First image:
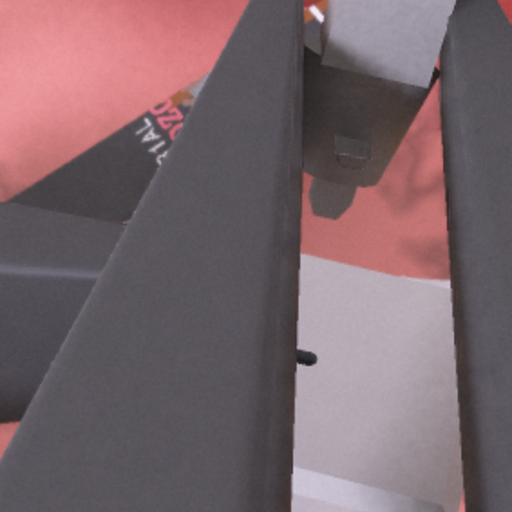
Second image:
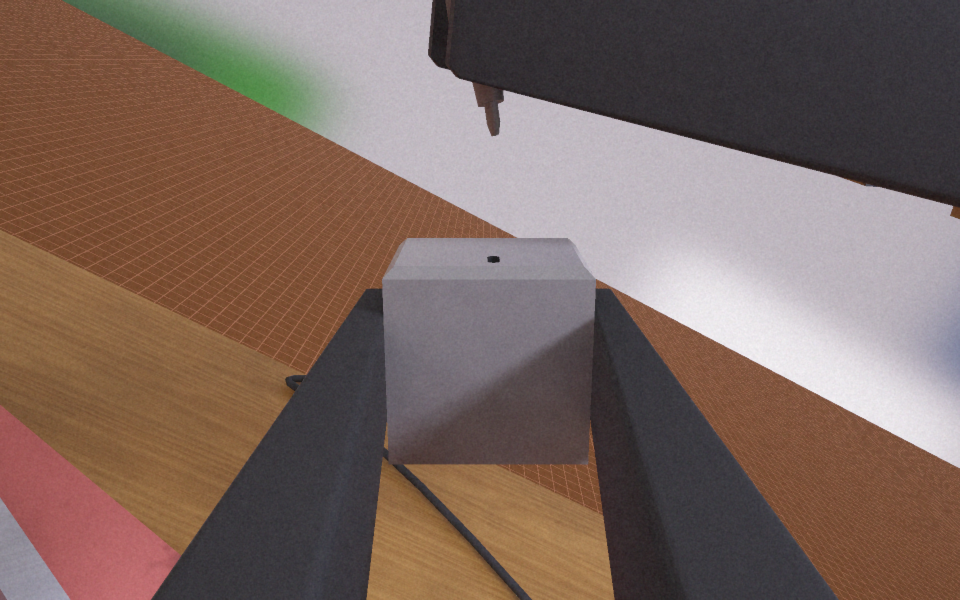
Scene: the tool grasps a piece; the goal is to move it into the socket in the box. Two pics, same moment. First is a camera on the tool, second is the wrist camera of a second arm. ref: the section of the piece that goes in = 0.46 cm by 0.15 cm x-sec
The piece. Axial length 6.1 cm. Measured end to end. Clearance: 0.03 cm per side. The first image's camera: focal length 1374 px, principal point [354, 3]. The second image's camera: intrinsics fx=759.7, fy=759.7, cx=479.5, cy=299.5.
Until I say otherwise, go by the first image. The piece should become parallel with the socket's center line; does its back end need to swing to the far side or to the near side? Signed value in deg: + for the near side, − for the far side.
7
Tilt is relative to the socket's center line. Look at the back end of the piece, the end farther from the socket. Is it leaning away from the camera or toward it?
Away
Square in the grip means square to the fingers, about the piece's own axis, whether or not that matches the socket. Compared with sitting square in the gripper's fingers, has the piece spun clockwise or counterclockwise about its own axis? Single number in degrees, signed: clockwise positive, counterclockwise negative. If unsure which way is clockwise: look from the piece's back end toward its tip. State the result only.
-2
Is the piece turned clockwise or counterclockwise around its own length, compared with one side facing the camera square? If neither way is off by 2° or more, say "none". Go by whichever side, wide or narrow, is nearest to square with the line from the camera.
Counterclockwise
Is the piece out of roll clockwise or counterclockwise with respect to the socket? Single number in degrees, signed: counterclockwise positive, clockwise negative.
13
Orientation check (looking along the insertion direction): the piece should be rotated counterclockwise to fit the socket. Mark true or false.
False
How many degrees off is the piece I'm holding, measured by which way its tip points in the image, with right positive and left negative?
-8°
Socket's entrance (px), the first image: [294, 355]
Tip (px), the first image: [325, 215]
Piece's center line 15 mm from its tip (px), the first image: [363, 90]
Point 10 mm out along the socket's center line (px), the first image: [302, 287]
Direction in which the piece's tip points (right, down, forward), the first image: [-0.26, 0.88, 0.40]
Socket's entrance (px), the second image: [493, 259]
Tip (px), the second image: [495, 135]
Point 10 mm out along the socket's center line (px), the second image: [493, 200]
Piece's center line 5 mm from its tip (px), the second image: [490, 104]
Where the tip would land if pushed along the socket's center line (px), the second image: [494, 257]
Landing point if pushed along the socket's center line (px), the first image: [306, 359]
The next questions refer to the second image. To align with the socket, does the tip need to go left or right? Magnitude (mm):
0.2 mm left
